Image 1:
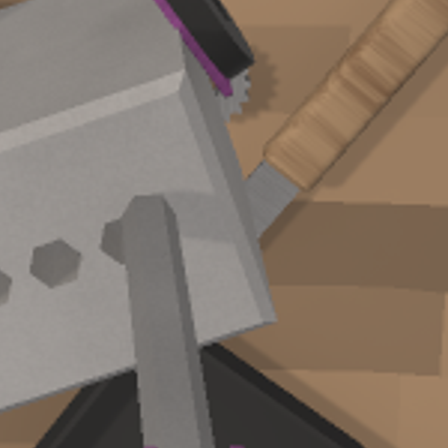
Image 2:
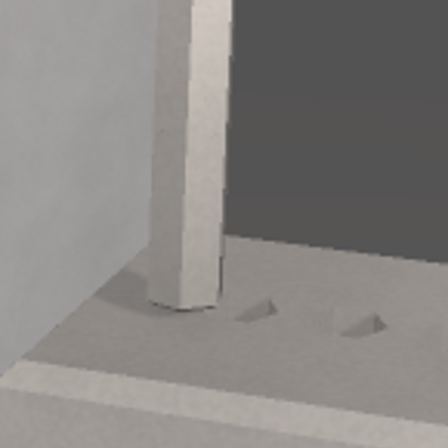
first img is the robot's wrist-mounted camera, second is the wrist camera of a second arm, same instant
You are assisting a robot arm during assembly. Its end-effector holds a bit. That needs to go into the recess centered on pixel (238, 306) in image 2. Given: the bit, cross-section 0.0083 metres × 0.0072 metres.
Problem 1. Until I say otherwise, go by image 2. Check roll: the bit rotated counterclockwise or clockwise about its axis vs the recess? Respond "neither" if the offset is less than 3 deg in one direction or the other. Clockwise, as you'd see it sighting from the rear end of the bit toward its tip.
clockwise
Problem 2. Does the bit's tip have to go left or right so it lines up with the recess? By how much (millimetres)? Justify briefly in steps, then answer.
Tip at (184, 301), recess at (238, 306)
Gap along the axis ≈ 1.3 mm
Pushed straight in, it lands at (184, 312)
Its miss has a component of 54.0 px left
Scale that way ≈ 9.74 px/mm
Offset = 54.0 / 9.74 = 5.5 mm
Answer: right, 5.5 mm
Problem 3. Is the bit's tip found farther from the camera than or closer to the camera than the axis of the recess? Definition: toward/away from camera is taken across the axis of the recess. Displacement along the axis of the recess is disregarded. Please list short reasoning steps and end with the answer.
Image 2: tip at (184, 301), recess at (238, 306)
Image 1: tip at (148, 214), recess at (126, 240)
Let g be the gap along the axis, d the offset away from image 2's camera, and s the offset to the right in image 2
s ≈ -5.5 mm
In image 2 it looks 0.4 mm out along the axis: 0.93 g + 0.37 d + 0.01 s = 0.4
In image 1 it looks -3.6 mm out along the axis: 0.47 g + 0.74 d + 0.49 s = -3.6
Solving: g = 1.3 mm, d = -2.1 mm
Answer: closer
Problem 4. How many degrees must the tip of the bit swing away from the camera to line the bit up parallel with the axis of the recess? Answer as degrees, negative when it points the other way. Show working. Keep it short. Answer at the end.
Tip at (184, 301)
20 mm back along its center line: (192, 109)
If it were straight, that would be at (190, 111)
The difference has a component of 2.6 px farther from the camera
At about 2.54 px/mm, that's 2.6 / 2.54 = 1.0 mm
Its rear end leans asin(1.0 / 20) = 3° that way, so its tip points closer to the camera
Answer: 3
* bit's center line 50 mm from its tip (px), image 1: (175, 419)
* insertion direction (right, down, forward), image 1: [-0.06, -0.38, 0.92]
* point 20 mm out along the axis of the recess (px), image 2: (245, 120)
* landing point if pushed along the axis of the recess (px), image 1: (147, 210)
